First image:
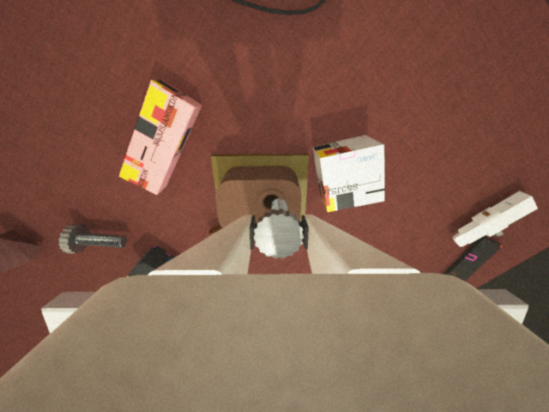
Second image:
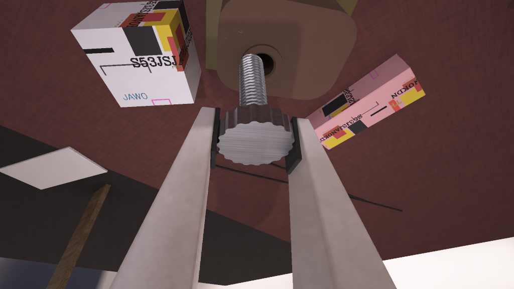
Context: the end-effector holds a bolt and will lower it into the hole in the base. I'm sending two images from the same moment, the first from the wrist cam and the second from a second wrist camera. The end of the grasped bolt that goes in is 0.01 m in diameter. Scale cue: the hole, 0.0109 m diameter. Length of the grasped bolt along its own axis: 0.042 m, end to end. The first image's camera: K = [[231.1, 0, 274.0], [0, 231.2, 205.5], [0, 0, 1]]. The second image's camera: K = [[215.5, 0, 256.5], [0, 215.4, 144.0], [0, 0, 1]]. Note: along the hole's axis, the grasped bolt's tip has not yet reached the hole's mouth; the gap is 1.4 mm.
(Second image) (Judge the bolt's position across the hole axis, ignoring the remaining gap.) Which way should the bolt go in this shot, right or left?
It should go right.

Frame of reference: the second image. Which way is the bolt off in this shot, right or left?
It's off to the left.

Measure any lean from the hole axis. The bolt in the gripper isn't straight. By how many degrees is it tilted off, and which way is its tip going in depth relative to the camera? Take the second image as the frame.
6°, tip toward the camera

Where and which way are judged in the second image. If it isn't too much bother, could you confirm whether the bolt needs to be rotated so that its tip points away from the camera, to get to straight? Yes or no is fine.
Yes

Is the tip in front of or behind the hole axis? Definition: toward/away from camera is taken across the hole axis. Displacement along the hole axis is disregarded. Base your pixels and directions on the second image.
in front

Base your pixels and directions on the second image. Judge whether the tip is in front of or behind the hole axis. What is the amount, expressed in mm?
2 mm in front
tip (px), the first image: [279, 205]
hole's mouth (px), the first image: [271, 202]
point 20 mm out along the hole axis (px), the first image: [271, 218]
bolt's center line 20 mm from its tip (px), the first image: [278, 218]
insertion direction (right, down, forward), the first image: [0.00, -0.46, 0.89]
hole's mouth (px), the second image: [261, 66]
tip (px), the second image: [251, 63]
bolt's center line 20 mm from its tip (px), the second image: [253, 97]
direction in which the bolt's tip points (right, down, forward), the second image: [-0.05, -0.82, 0.57]
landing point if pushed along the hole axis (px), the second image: [251, 62]
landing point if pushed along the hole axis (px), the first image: [279, 204]

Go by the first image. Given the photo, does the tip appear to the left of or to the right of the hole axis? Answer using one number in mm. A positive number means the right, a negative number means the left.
5
